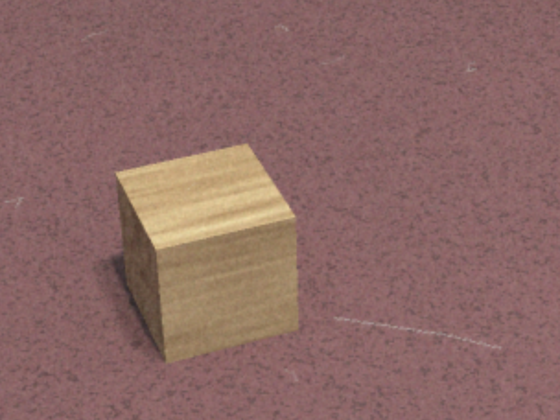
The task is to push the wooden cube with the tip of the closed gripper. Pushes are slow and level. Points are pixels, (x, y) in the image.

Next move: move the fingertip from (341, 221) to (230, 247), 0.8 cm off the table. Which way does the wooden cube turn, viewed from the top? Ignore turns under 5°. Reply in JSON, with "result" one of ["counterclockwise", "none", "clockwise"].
{"result": "counterclockwise"}

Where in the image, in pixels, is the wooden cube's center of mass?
(207, 251)

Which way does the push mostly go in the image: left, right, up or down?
left
